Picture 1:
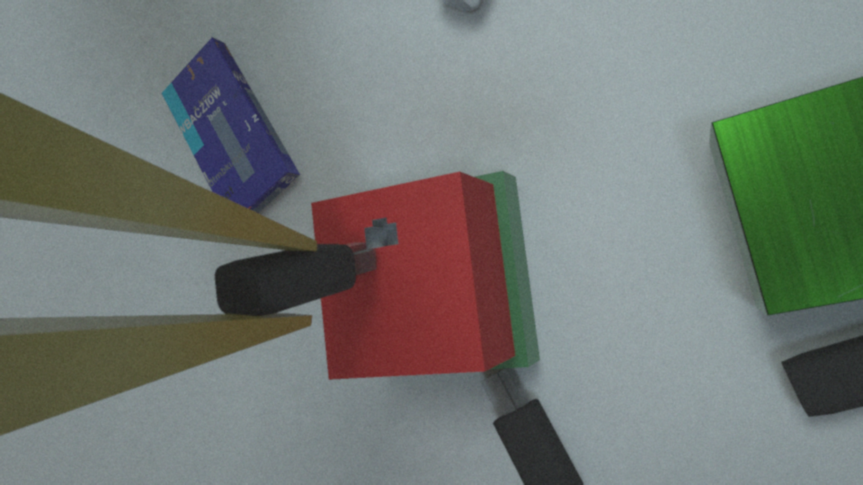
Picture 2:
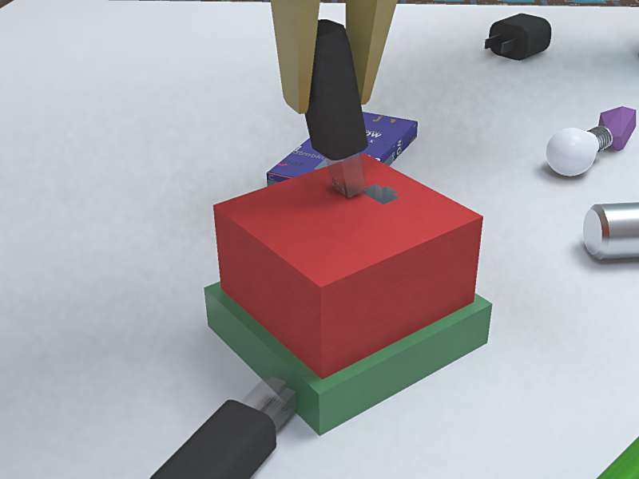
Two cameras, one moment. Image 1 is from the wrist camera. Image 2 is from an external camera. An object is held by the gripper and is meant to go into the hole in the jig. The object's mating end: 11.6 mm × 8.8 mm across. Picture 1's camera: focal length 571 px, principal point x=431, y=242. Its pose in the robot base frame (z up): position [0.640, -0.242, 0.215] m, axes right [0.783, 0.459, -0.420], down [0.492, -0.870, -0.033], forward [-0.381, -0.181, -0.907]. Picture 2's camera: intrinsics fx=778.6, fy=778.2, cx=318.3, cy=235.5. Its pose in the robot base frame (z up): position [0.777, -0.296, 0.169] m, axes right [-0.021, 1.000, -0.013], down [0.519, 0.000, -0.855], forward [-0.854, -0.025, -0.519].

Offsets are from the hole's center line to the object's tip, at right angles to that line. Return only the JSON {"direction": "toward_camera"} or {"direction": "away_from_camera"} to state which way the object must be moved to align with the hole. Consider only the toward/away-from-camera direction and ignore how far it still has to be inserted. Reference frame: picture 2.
{"direction": "toward_camera"}
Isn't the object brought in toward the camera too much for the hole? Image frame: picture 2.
No
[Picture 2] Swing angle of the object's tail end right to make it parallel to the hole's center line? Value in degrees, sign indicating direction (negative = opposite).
11
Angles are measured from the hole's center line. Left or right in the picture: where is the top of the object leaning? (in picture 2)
Left
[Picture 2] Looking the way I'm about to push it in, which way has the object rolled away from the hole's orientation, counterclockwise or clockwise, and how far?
Clockwise, 9°.
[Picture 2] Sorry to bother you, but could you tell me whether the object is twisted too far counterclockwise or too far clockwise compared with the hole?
Clockwise
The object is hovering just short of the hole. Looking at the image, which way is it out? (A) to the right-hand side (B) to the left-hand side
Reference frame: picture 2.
B
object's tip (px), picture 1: x=362, y=258
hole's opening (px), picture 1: x=381, y=235
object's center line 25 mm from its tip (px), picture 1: x=312, y=271
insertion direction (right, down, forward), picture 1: [0.42, 0.03, 0.91]
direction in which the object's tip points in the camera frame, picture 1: [0.49, -0.13, 0.86]
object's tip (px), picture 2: x=348, y=188
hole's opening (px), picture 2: x=379, y=194
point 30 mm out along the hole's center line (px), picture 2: x=381, y=107
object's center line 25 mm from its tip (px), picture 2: x=334, y=118
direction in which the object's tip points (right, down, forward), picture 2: [0.20, 0.84, 0.51]
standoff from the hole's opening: 1 mm
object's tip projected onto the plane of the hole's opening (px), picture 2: x=348, y=191
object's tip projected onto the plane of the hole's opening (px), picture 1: x=364, y=258
